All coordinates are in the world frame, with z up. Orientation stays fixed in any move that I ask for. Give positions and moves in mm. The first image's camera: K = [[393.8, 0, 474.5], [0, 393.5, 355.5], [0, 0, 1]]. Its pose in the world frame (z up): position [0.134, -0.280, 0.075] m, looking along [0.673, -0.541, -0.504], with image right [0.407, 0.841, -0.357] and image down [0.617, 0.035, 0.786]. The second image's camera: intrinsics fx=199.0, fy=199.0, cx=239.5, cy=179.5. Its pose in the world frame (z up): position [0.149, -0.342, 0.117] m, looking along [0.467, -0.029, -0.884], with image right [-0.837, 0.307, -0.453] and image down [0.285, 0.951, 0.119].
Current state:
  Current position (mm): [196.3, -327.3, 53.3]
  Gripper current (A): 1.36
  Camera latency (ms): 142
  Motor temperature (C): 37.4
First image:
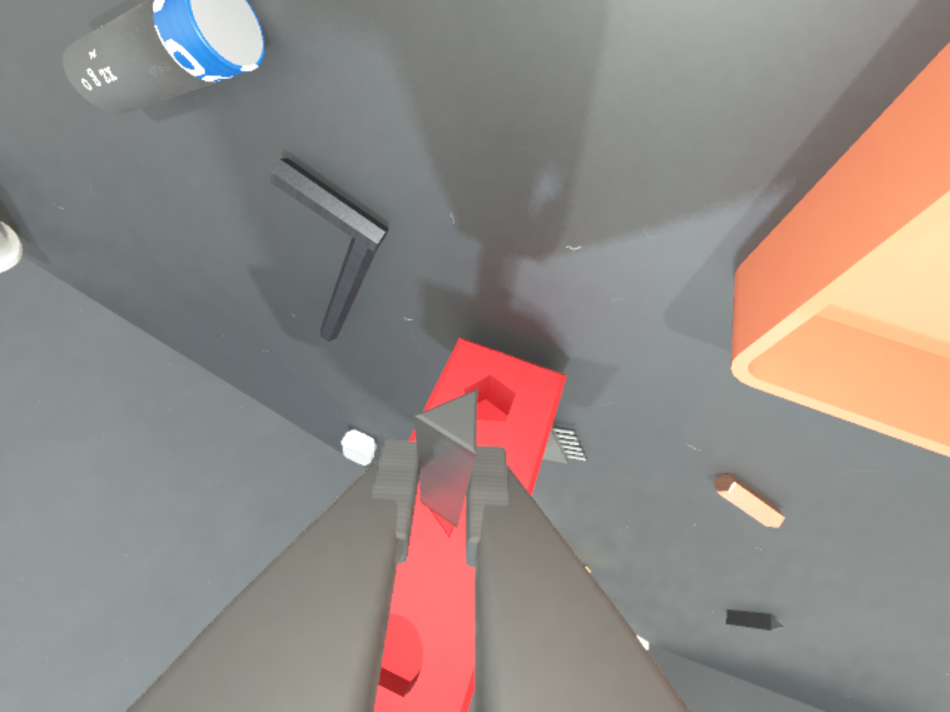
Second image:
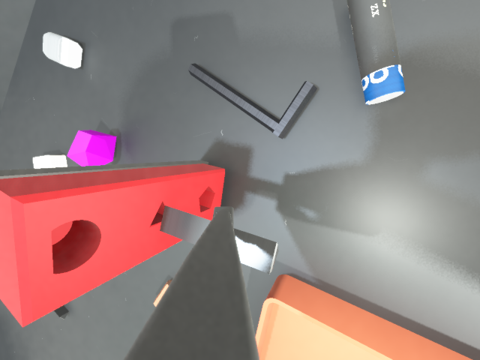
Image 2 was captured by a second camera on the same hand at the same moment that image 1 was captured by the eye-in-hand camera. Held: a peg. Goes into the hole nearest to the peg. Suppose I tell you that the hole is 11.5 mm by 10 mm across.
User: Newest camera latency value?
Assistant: 142 ms
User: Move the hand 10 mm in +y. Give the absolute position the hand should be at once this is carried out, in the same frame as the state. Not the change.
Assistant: [196.3, -317.3, 53.3]
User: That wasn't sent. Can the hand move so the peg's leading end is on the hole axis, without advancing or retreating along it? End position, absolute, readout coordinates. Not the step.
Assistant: [196.3, -327.2, 53.4]
